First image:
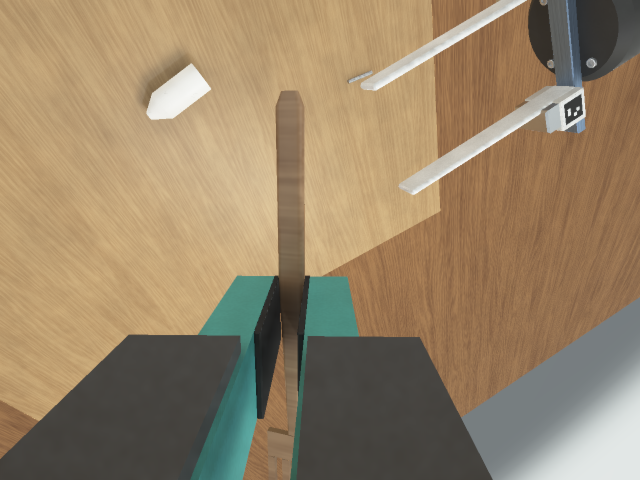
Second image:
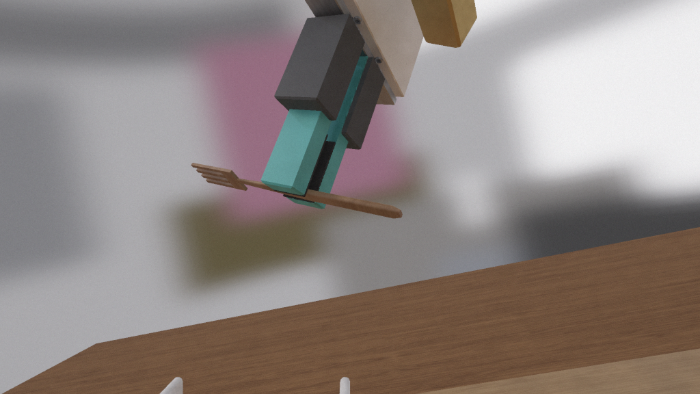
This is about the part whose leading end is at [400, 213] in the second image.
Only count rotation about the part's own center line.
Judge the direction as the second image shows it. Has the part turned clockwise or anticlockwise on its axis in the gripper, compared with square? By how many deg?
Clockwise, 16°
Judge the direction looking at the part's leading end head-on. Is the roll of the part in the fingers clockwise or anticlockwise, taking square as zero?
Clockwise
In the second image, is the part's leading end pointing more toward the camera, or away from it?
Toward
